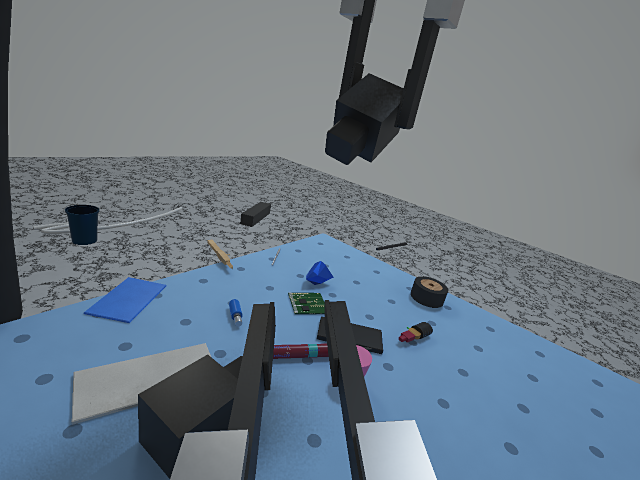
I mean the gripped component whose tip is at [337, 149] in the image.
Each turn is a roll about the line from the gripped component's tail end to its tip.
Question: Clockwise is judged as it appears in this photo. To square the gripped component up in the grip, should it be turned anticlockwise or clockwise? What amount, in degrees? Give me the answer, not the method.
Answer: anticlockwise, 15°
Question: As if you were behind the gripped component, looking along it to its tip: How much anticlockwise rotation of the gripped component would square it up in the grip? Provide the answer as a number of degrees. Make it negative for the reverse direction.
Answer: -15
